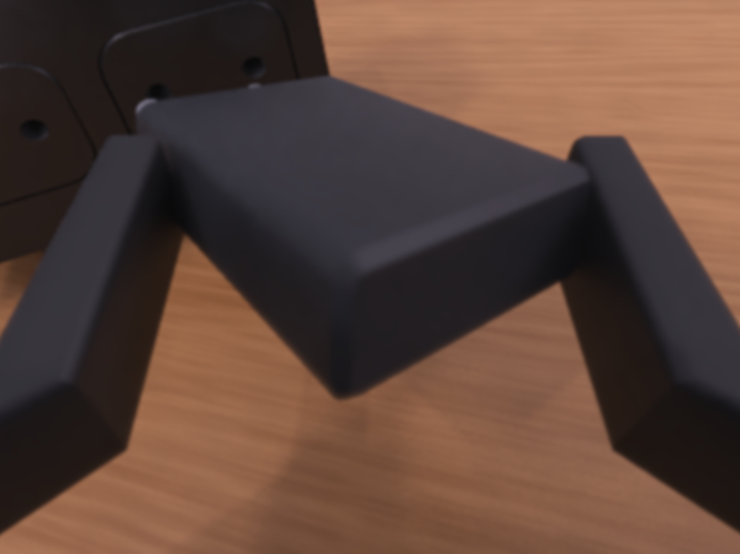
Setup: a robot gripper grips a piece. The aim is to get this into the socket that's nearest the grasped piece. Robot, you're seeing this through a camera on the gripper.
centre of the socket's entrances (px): [207, 81]
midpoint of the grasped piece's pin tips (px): [203, 103]
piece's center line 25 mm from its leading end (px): [276, 146]
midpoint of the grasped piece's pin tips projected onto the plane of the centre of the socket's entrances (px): [197, 67]
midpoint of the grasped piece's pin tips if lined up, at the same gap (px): [214, 116]
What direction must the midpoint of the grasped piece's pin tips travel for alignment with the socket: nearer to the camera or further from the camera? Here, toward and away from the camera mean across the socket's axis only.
further
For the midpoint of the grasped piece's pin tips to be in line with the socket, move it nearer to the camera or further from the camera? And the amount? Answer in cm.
0.31 cm further
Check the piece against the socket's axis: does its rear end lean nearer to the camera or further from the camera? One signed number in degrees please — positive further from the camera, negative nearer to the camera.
-11
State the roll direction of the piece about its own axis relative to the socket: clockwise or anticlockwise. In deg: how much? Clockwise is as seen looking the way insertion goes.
18° clockwise
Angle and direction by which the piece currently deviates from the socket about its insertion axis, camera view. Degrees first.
18° clockwise
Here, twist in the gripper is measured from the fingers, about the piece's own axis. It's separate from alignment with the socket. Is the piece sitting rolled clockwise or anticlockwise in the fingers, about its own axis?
clockwise
